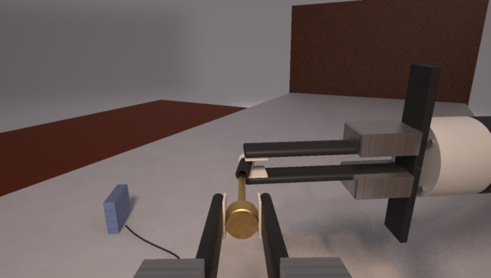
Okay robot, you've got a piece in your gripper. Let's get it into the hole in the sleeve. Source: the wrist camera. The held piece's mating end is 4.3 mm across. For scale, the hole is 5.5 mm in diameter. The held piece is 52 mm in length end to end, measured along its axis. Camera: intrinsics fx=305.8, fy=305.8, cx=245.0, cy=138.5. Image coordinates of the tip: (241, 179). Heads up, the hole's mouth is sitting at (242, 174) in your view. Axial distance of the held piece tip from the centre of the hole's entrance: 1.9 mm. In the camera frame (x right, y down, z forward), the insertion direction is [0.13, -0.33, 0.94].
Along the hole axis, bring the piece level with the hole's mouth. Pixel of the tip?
(242, 178)

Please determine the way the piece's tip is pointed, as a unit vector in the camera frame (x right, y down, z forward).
[-0.01, -0.27, 0.96]

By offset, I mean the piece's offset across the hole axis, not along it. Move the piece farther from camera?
No

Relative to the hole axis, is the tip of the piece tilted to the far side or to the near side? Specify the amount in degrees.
Far side, 5°

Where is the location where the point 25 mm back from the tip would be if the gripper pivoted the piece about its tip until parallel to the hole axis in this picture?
(235, 200)

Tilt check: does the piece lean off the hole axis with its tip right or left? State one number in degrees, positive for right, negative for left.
-7

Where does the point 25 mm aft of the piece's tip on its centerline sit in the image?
(241, 197)

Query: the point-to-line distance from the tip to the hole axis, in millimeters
2.5 mm
